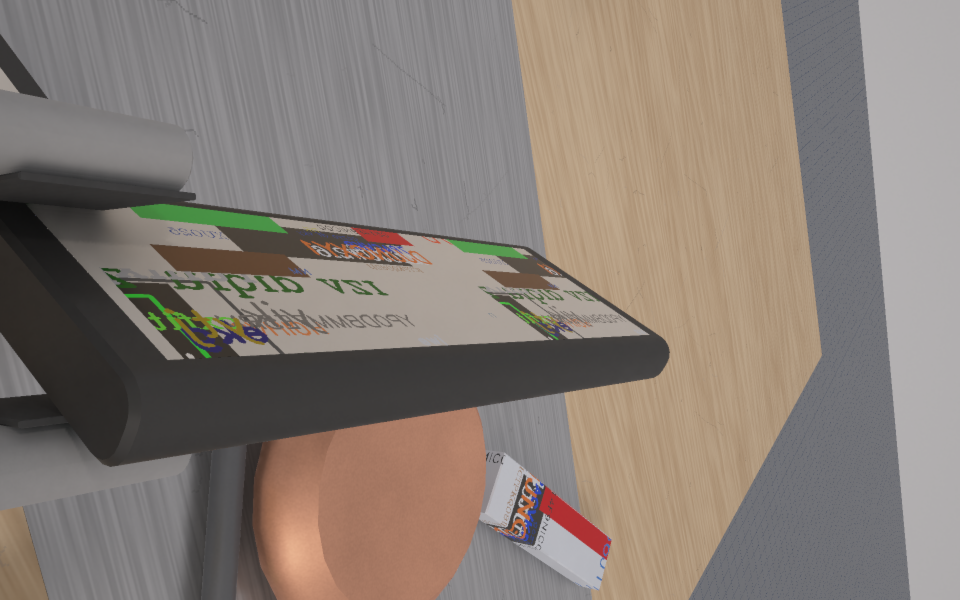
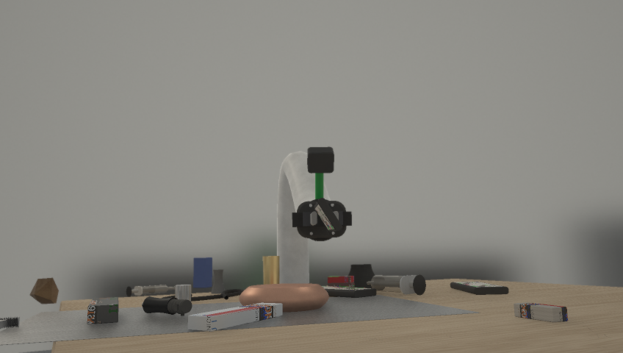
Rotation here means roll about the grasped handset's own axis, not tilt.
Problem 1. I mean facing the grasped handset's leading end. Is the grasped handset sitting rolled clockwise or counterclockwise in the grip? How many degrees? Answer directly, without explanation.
Counterclockwise, 31°
